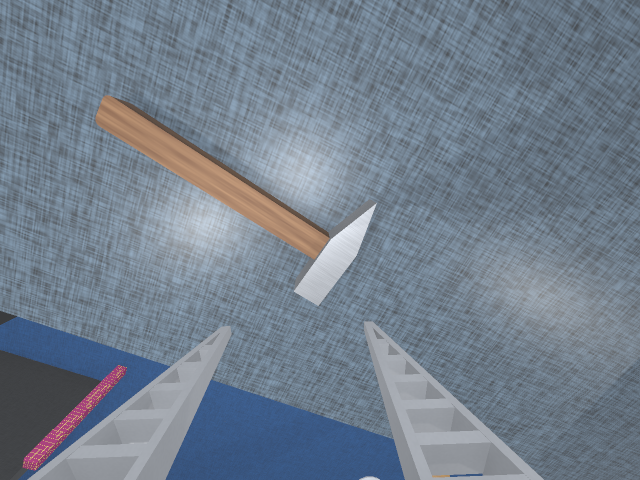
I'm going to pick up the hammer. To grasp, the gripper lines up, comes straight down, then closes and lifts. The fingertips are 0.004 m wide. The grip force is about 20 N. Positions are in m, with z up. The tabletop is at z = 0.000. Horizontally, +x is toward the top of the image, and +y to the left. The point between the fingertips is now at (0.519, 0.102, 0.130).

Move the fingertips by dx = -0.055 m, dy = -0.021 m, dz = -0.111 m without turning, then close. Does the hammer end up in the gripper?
No

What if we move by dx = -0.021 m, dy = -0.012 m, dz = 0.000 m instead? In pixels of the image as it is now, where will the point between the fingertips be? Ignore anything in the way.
(323, 365)

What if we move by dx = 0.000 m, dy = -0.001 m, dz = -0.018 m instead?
(301, 305)

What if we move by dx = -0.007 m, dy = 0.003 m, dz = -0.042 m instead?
(297, 293)

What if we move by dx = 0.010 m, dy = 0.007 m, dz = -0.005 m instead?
(281, 301)

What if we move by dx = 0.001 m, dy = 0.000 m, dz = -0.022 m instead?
(300, 299)

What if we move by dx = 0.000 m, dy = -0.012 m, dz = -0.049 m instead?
(322, 278)

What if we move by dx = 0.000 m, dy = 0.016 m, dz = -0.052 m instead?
(278, 277)
